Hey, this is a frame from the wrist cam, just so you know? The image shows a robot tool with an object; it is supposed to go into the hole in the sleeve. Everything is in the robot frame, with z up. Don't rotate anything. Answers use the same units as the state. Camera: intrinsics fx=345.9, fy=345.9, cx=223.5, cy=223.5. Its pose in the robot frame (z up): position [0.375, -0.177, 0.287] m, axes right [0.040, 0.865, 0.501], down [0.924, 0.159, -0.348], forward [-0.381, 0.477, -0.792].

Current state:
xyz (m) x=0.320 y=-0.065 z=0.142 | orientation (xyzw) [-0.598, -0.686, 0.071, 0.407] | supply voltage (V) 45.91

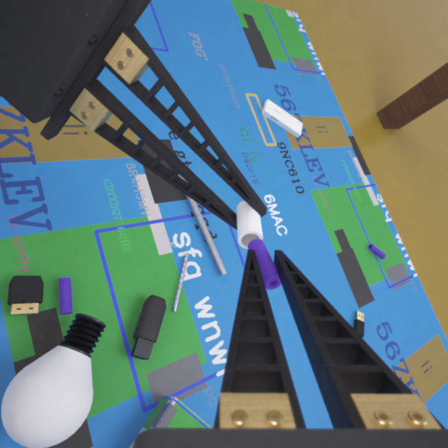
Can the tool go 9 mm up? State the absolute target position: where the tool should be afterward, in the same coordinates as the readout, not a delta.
x=0.320 y=-0.065 z=0.151
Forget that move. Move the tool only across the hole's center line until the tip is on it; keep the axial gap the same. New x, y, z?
x=0.319 y=-0.068 z=0.142
